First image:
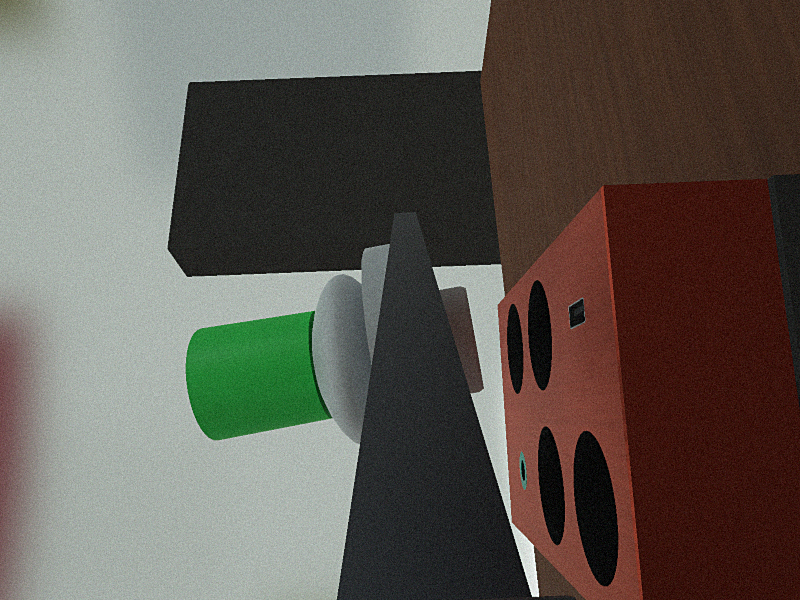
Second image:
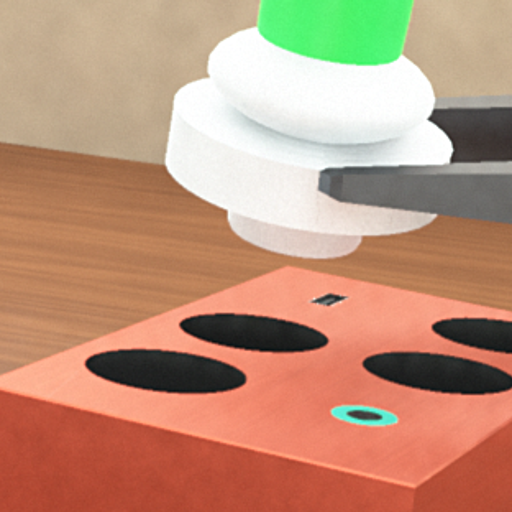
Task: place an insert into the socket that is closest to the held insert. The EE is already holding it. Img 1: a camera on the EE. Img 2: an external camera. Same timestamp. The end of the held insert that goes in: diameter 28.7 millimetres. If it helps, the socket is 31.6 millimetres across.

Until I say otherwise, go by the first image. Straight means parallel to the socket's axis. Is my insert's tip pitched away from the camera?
No.
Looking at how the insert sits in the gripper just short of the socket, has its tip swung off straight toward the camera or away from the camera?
Its tip has swung 6° toward the camera.
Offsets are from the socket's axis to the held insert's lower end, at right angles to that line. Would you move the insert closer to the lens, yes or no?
No
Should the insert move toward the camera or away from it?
away
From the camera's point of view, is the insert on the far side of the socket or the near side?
The near side
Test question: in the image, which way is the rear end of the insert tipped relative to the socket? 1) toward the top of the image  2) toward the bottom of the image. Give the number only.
2
